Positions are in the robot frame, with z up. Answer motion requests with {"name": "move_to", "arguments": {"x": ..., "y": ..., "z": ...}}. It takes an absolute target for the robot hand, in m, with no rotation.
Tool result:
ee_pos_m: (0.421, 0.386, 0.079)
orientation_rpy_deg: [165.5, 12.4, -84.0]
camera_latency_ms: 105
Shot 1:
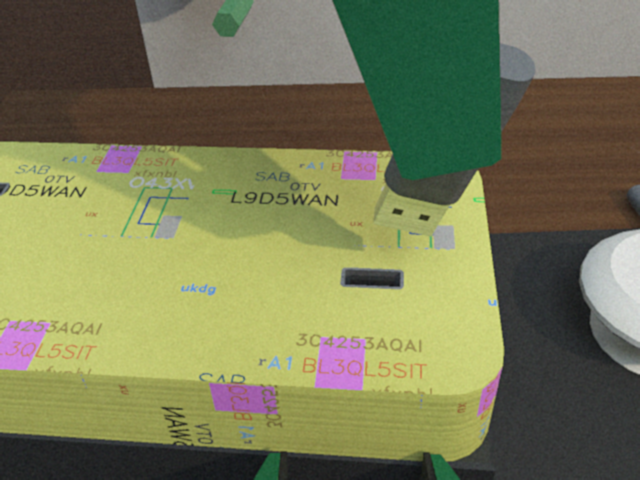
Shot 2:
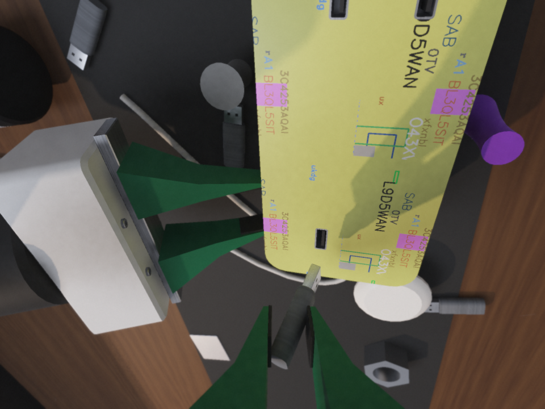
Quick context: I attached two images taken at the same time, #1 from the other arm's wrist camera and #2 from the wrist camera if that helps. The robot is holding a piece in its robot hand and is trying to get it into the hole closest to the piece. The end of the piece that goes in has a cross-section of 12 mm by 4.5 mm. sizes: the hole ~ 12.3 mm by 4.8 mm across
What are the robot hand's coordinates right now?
(0.421, 0.386, 0.079)

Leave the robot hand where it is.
{"name": "move_to", "arguments": {"x": 0.421, "y": 0.386, "z": 0.079}}

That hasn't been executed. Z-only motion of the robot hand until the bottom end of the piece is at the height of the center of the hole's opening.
{"name": "move_to", "arguments": {"x": 0.421, "y": 0.386, "z": 0.063}}
